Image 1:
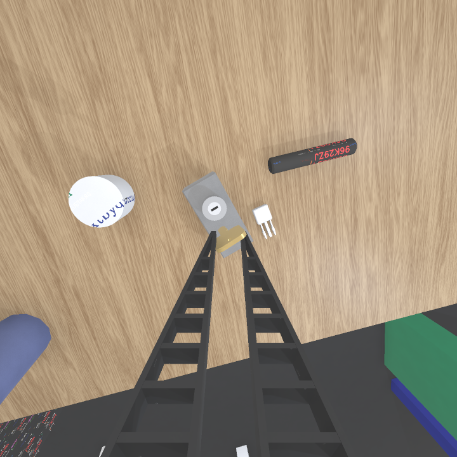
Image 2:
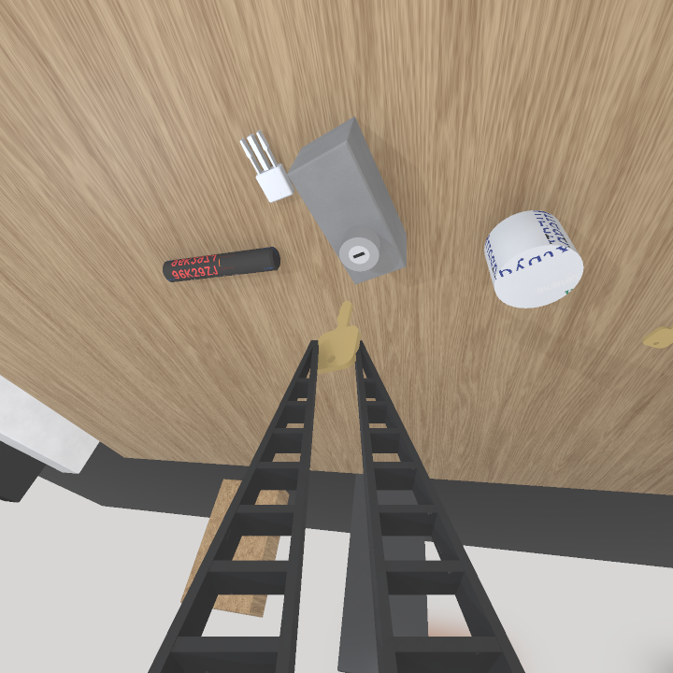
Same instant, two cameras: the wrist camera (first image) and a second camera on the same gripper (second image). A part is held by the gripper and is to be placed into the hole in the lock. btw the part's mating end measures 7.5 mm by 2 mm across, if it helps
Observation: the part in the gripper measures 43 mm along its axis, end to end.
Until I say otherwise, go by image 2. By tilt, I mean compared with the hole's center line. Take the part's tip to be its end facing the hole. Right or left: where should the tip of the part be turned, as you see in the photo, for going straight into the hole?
left
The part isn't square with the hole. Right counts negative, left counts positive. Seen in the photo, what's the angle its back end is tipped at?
3°
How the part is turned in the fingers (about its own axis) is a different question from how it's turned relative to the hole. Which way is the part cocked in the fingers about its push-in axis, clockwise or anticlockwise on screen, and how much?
anticlockwise, 31°
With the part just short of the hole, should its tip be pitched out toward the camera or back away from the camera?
Back away from the camera
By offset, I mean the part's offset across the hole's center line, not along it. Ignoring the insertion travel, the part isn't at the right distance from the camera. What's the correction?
Move it farther from the camera.
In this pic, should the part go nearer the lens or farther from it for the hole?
Farther
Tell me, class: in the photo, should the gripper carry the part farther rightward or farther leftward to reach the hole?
It should carry it farther rightward.
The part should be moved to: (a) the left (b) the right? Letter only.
b
